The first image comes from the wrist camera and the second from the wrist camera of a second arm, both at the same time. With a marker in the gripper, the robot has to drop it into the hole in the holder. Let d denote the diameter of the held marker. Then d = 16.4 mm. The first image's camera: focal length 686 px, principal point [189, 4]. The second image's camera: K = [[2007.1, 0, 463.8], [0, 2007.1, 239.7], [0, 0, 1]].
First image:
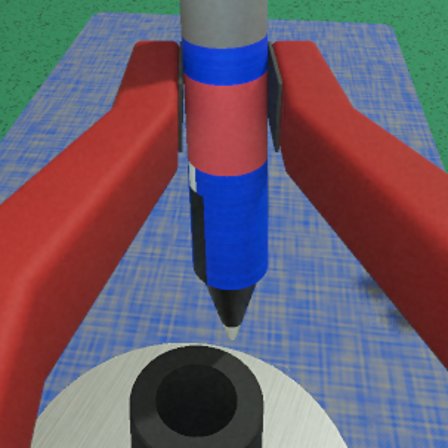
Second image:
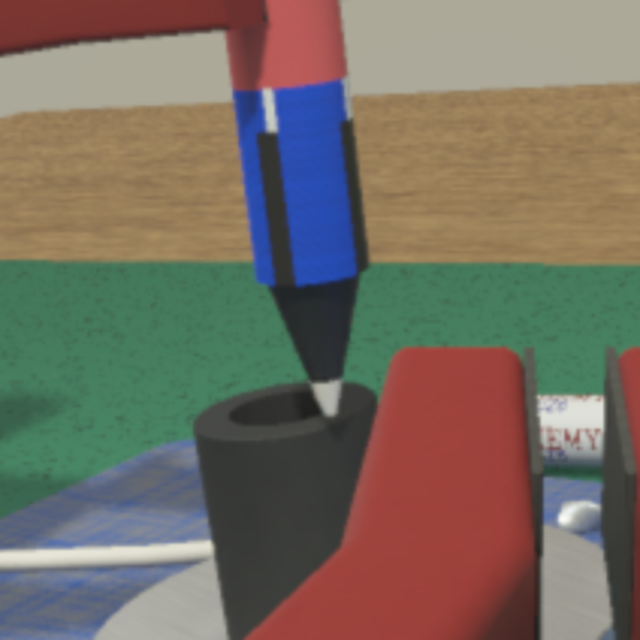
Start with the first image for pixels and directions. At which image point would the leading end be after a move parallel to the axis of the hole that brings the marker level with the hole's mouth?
[232, 344]
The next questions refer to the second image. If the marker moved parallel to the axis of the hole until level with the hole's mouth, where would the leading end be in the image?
[332, 428]
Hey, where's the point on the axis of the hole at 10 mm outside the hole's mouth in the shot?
[274, 344]
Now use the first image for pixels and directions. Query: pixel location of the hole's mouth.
[196, 398]
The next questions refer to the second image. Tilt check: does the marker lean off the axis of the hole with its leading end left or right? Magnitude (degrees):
left, 2°
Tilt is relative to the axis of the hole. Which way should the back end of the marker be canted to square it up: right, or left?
It should be canted left.
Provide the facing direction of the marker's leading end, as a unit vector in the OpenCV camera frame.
[0.10, 0.98, 0.18]
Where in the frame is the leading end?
[330, 413]
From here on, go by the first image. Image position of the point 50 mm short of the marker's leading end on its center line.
[227, 145]
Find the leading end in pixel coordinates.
[232, 337]
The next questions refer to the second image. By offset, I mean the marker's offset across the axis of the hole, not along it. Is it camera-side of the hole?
Yes.
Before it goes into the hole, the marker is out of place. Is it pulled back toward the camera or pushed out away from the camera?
Pulled back
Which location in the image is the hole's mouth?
[284, 407]
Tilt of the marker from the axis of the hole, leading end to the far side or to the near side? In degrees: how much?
near side, 1°
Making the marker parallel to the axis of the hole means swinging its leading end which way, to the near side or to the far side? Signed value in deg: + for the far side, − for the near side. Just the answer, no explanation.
1
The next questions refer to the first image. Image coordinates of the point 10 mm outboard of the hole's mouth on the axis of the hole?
[196, 362]
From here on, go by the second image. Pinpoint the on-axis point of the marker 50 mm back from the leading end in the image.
[288, 69]
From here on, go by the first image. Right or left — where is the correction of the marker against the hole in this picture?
Left
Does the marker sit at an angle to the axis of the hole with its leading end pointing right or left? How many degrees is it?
right, 2°
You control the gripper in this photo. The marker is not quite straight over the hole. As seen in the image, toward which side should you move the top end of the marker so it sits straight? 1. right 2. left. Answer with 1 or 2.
1
